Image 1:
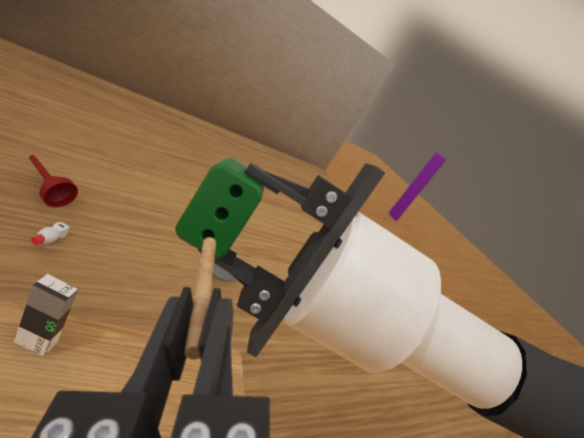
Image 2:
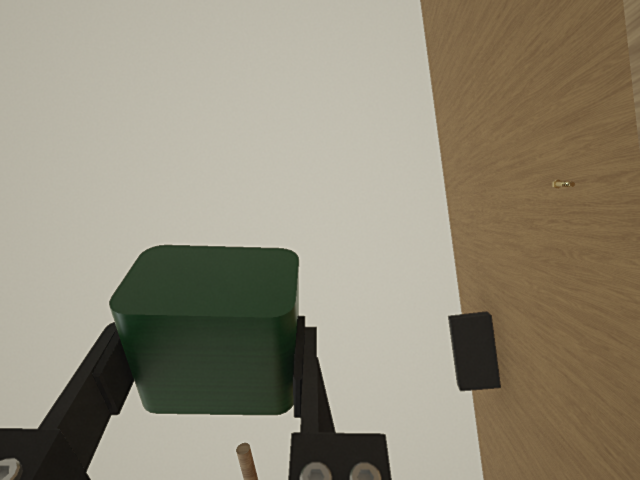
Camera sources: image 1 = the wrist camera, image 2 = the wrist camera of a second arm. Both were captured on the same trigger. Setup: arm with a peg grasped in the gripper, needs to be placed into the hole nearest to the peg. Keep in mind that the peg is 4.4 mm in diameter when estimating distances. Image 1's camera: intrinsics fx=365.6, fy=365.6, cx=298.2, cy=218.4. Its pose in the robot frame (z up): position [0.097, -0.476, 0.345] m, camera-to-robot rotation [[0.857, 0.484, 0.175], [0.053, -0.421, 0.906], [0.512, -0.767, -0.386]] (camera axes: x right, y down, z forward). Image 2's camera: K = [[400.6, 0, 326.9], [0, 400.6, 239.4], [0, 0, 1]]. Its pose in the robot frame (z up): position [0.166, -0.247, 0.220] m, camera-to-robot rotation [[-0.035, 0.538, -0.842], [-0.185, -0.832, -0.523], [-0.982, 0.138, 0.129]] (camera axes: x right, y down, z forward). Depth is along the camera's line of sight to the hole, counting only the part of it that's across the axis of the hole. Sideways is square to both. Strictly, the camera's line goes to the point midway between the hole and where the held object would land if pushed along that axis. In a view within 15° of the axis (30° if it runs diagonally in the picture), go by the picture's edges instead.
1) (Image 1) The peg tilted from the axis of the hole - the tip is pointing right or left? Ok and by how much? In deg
11 degrees left
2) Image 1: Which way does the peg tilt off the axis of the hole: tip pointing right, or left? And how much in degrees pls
11 degrees left
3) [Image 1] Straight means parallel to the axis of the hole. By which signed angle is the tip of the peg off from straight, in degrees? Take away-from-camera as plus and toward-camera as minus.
-9°
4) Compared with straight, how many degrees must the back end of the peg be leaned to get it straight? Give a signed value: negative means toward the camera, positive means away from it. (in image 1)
-9°
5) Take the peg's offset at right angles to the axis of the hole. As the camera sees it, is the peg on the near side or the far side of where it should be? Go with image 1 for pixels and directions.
the far side
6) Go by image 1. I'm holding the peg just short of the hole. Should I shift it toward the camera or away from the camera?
I should shift it toward the camera.
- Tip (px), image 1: (209, 243)
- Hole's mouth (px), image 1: (221, 214)
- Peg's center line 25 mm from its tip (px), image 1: (203, 285)
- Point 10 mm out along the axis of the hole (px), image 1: (218, 219)
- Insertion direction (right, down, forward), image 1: [-0.06, -0.24, 0.97]
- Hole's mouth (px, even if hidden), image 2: (224, 380)
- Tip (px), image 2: (243, 448)
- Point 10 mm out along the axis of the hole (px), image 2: (227, 403)
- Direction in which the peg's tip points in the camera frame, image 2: [-0.11, -0.93, -0.36]
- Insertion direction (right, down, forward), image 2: [0.04, -0.84, -0.54]
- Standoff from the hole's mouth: 0.0300 m
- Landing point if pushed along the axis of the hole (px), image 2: (235, 386)
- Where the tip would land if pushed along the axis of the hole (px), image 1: (221, 222)
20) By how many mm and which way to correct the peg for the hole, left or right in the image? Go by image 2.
2.6 mm left
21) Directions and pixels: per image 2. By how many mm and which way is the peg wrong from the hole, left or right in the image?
2.6 mm right
